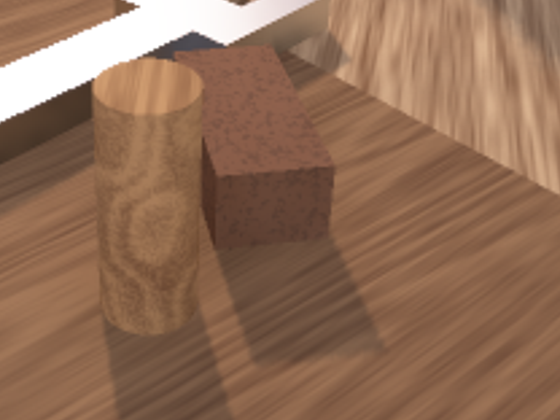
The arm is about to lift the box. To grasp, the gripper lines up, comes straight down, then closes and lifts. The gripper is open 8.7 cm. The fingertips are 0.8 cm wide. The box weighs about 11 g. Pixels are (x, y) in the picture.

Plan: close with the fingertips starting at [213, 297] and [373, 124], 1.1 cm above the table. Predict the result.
It slips out as the fingers close.
